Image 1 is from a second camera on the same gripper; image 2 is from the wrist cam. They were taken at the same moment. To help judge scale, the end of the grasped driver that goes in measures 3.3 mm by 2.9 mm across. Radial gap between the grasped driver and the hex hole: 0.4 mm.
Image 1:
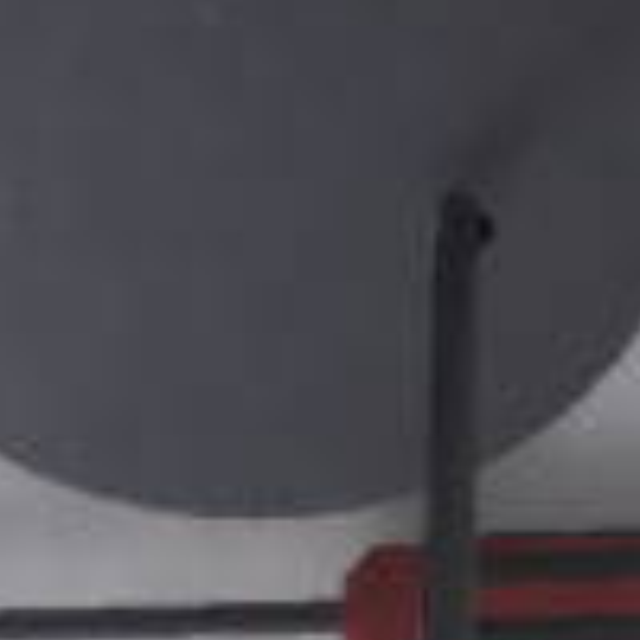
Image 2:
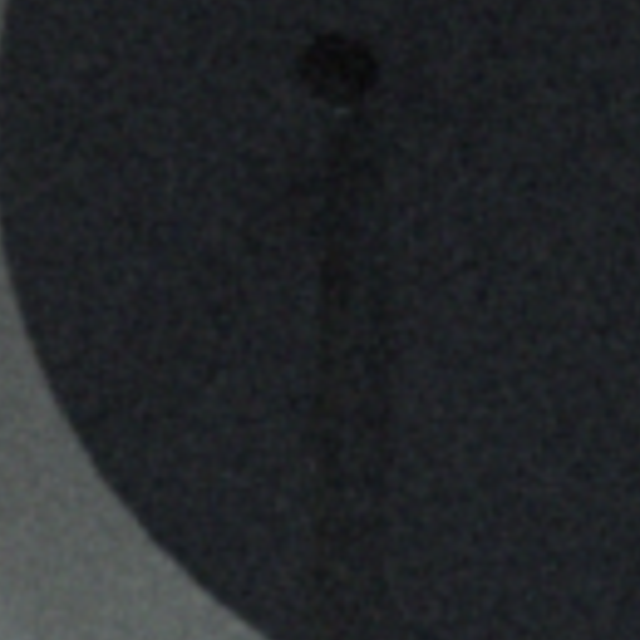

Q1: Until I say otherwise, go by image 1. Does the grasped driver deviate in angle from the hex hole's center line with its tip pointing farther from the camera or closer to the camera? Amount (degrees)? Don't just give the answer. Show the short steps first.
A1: Tip at (456, 207)
30 mm back along its center line: (452, 431)
If it were straight, that would be at (459, 462)
The difference has a component of 30.0 px closer to the camera
At about 11.47 px/mm, that's 30.0 / 11.47 = 2.6 mm
Its tail end leans asin(2.6 / 30) = 5° that way, so its tip points farther from the camera
Answer: 5 degrees farther
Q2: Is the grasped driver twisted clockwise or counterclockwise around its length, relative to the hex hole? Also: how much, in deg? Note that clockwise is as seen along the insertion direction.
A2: 16 degrees clockwise
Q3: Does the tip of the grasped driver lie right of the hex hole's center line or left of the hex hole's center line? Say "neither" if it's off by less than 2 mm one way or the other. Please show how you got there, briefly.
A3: Tip at (456, 207), hex hole at (470, 231)
Gap along the axis ≈ 1.3 mm
Pushed straight in, it lands at (456, 197)
Its miss has a component of 13.2 px left
Scale that way ≈ 12.91 px/mm
Offset = 13.2 / 12.91 = 1.0 mm
Answer: neither
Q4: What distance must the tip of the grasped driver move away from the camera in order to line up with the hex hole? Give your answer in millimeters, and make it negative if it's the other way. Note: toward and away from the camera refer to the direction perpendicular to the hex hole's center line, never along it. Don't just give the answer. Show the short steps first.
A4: Image 1: tip at (456, 207), hex hole at (470, 231)
Image 2: tip at (358, 143), hex hole at (337, 72)
Let g be the gap along the axis, d the offset away from image 1's camera, and s the offset to the right in image 1
s ≈ -1.0 mm
In image 1 it looks -1.9 mm out along the axis: 0.58 g + 0.82 d = -1.9
In image 2 it looks 3.4 mm out along the axis: 0.41 g - 0.91 d + 0.07 s = 3.4
Solving: g = 1.3 mm, d = -3.2 mm
Answer: 3.2
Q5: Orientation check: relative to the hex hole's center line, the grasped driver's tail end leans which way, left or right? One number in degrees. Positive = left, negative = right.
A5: 1
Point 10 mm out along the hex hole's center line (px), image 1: (471, 308)
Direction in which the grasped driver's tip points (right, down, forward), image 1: [0.01, -0.56, 0.83]
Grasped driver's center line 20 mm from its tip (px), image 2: (354, 371)
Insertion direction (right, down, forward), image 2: [0.03, -0.48, 0.88]
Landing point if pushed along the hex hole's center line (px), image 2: (359, 132)
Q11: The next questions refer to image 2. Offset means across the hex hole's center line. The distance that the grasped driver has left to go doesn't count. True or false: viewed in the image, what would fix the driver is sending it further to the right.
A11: False
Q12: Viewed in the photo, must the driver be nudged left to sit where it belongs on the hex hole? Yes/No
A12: Yes
